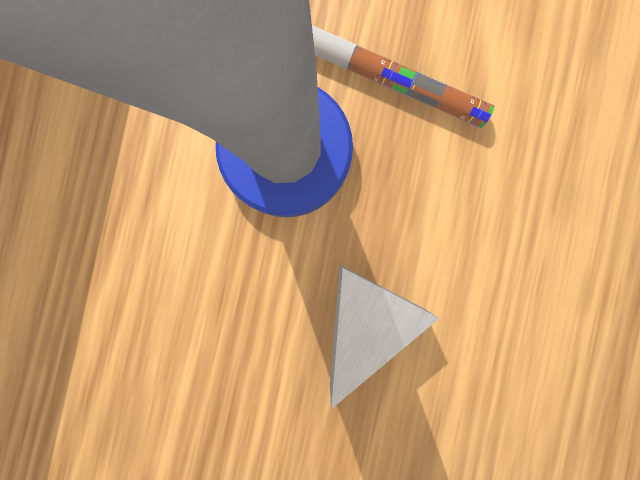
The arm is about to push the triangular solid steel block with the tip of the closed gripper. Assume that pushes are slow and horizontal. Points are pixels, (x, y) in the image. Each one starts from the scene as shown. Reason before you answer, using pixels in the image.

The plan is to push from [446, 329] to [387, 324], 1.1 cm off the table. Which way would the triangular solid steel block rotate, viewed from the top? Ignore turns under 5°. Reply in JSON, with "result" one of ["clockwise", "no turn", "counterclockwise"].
Center of mass: [367, 325]
The line of the push goes through the center of mass.
The fingertip meets that side 45° from head-on, so it slides along it, and the force ends up right of the center of mass.
That turns it counterclockwise.
Answer: {"result": "counterclockwise"}

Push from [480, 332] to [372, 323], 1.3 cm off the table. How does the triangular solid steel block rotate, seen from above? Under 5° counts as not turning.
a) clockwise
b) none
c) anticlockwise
Center of mass: [367, 325]
Looking along the push, its line passes 0.1 cm right of the center of mass.
The fingertip meets that side 45° from head-on, so it slides along it, and the force ends up right of the center of mass.
That turns it counterclockwise.
Answer: c
